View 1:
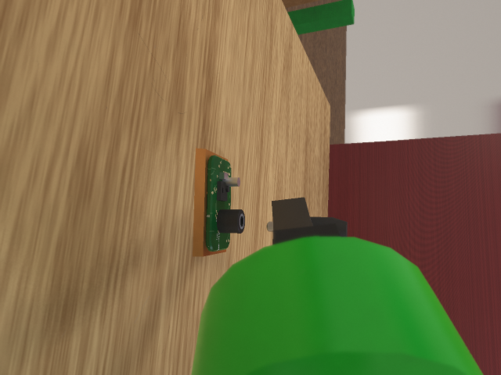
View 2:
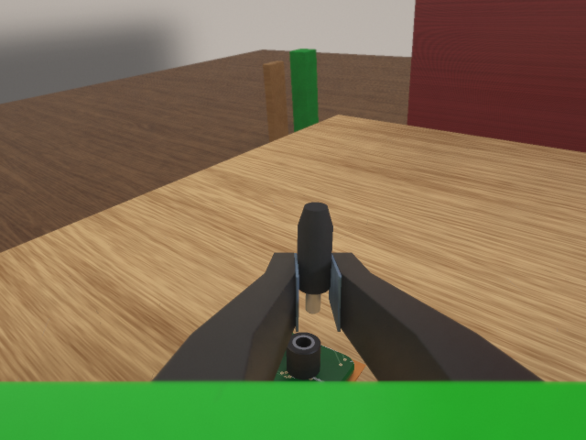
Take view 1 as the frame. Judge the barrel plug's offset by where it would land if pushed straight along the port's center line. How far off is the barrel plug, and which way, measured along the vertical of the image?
3 mm toward the bottom
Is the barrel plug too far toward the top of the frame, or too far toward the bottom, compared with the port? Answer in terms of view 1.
Too far toward the bottom
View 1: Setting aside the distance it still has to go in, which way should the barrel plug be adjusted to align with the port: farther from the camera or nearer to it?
Nearer
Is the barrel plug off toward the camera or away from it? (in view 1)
away
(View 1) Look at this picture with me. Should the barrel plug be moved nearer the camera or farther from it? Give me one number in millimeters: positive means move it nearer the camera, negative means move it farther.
+2 mm
